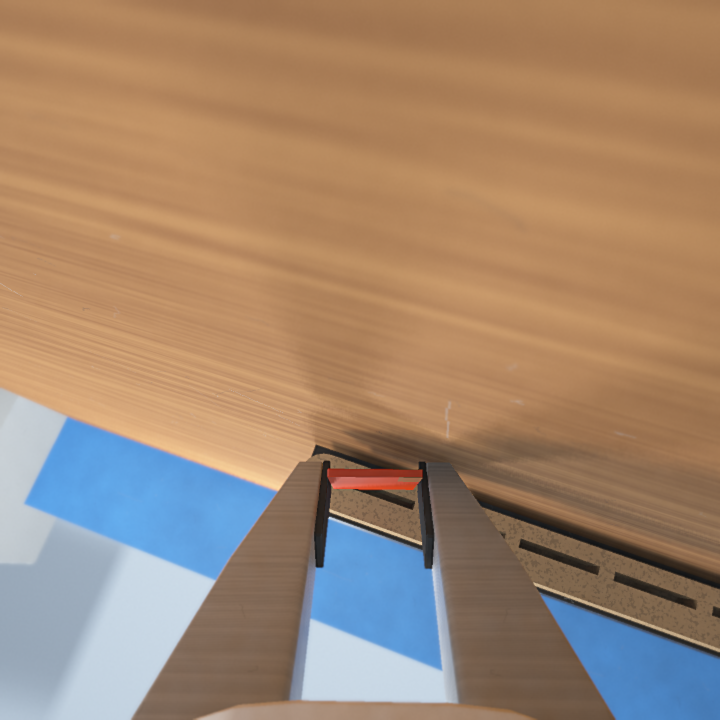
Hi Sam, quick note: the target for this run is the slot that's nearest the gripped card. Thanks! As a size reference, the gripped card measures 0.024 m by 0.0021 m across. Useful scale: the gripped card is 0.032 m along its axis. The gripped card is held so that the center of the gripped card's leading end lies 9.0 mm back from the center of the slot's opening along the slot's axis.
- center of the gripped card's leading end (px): x=373, y=485
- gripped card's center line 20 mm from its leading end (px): x=374, y=478
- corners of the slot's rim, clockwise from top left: x=341, y=475, x=415, y=501, x=412, y=510, x=338, y=484
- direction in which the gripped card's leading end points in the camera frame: [0.01, 0.30, 0.95]
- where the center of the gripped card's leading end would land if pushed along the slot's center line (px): x=373, y=488

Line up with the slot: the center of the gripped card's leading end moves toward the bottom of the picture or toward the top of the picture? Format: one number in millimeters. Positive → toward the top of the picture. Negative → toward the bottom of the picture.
-1

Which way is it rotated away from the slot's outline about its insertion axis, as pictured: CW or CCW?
CCW

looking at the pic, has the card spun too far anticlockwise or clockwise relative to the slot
anticlockwise

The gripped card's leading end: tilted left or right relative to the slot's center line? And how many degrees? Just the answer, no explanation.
left, 1 degree
